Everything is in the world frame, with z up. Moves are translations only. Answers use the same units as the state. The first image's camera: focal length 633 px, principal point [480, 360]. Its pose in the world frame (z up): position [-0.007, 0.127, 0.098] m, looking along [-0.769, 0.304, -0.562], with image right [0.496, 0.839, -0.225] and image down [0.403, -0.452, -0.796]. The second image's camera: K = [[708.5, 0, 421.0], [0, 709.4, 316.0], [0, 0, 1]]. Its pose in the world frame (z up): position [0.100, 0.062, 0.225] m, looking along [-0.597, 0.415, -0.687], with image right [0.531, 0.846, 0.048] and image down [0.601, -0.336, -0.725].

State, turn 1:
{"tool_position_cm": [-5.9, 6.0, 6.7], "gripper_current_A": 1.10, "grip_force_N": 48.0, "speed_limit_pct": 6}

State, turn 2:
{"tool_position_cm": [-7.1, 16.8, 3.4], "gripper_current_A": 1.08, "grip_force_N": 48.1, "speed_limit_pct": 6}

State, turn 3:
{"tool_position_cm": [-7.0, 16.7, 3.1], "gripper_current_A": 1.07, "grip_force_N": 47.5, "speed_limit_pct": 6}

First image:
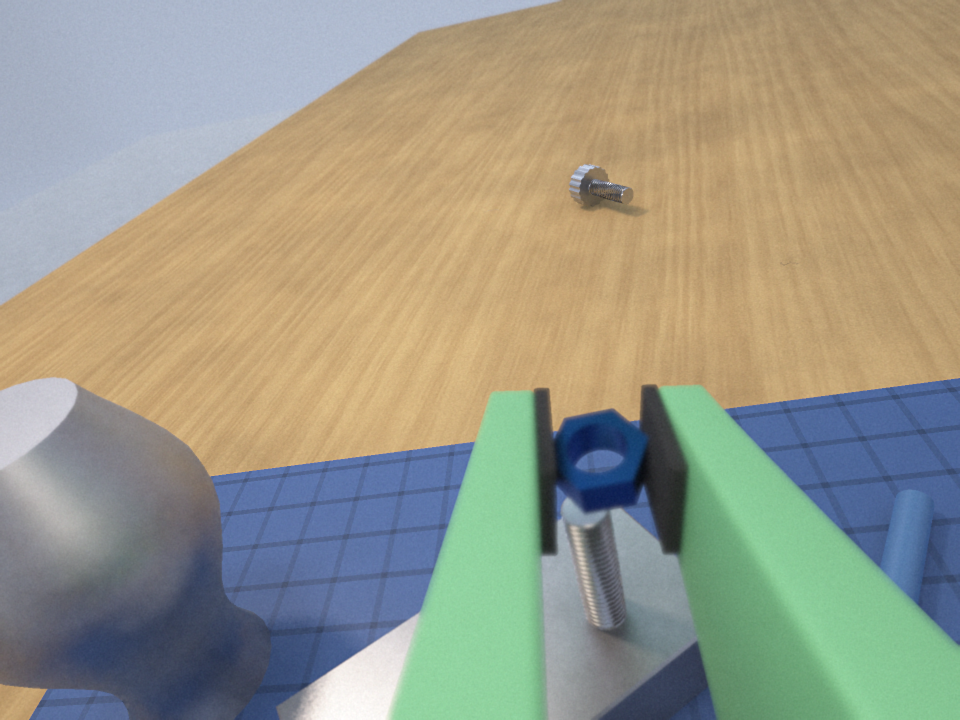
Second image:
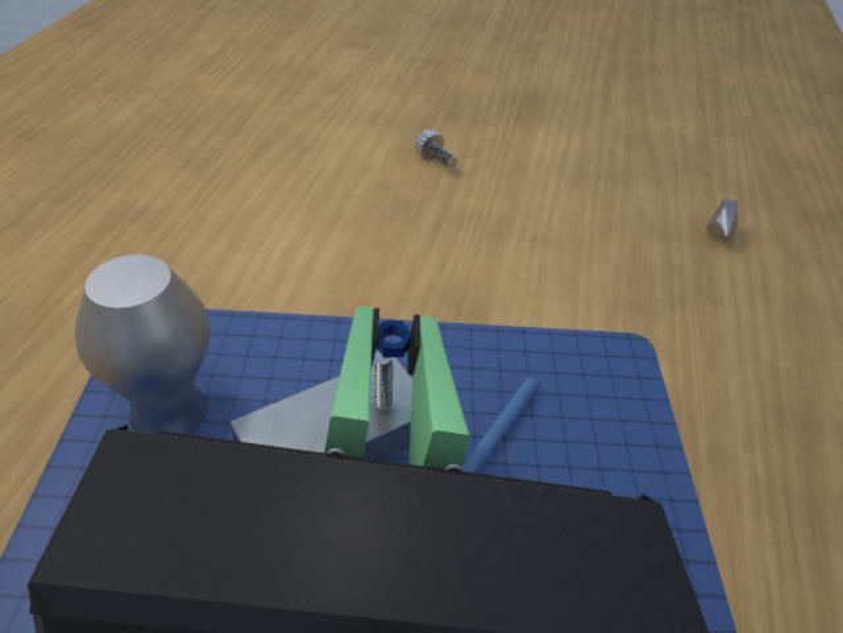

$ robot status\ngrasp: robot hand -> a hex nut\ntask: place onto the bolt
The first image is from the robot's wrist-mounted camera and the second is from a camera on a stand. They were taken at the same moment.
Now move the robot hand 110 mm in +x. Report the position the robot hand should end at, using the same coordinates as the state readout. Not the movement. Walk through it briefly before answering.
Now at [-7.0, 16.7, 3.1]
Move by [11.0, 0.0, 0.0]
x: -7.0 + 11.0 = 4.0
y: 16.7 + 0.0 = 16.7
z: 3.1 + 0.0 = 3.1
Answer: [4.0, 16.7, 3.1]

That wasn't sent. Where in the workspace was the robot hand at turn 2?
[-7.1, 16.8, 3.4]

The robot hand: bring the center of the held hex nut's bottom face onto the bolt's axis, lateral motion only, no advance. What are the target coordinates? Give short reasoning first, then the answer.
Now at [-7.0, 16.7, 3.1]
Move by [-0.3, -0.2, 0.0]
x: -7.0 - 0.3 = -7.3
y: 16.7 - 0.2 = 16.5
z: 3.1 + 0.0 = 3.1
Answer: [-7.3, 16.5, 3.1]

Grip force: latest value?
47.5 N
